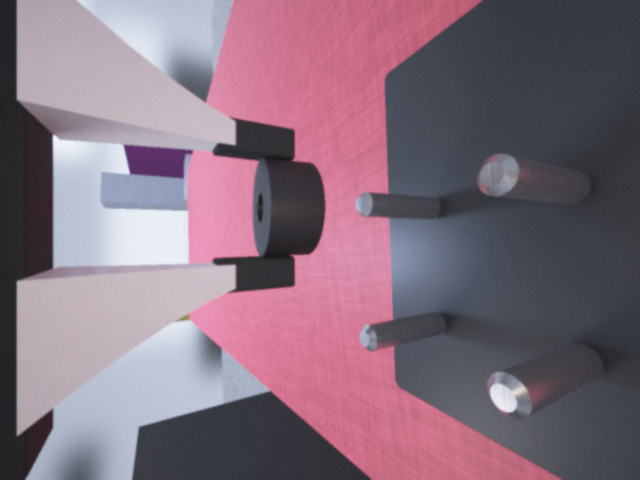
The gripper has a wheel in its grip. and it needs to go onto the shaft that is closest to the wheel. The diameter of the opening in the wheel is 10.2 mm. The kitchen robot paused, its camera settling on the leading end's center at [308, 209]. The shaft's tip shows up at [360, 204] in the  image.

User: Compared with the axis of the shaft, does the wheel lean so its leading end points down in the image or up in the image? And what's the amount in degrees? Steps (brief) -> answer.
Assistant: Leading end at [308, 209]
10 mm back along its center line: [281, 208]
If it were straight, that would be at [282, 208]
The difference has a component of 0.5 px down in the image
At about 2.92 px/mm, that's 0.5 / 2.92 = 0.2 mm
Its tail end leans asin(0.2 / 10) = 1° that way, so its leading end points up in the image
Final answer: up, 1°
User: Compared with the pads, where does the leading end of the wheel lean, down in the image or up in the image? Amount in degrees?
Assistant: 0°
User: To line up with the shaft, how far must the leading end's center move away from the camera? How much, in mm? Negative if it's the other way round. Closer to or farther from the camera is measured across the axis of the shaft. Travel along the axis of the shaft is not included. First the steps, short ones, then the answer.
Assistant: Leading end at [308, 209], shaft at [360, 204]
Gap along the axis ≈ 18.8 mm
Pushed straight on, it lands at [351, 211]
Its miss has a component of 8.0 px away from the camera
Scale that way ≈ 1.54 px/mm
Offset = 8.0 / 1.54 = 5.2 mm
Final answer: -5.2
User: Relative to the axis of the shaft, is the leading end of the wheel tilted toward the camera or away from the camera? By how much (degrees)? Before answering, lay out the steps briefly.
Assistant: If it were straight, the wheel would be seen about 63° from end-on
It's seen about 70° from end-on
Its tail end leans 70 - 63 = 7° away from the camera, so its leading end points toward the camera
Final answer: toward, 7°
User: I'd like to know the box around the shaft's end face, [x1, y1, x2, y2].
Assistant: [355, 196, 364, 211]
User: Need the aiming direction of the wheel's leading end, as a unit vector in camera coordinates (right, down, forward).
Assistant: [0.93, -0.01, 0.38]
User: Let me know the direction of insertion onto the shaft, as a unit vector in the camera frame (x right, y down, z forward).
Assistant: [0.87, 0.00, 0.49]
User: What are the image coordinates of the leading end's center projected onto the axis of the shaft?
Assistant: [315, 201]
